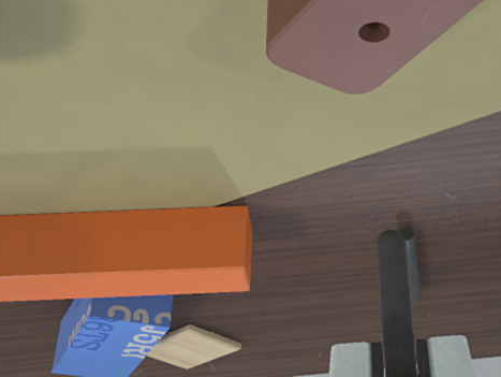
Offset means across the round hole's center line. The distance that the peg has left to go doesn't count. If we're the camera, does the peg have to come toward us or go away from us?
away from us

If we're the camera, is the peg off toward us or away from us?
toward us
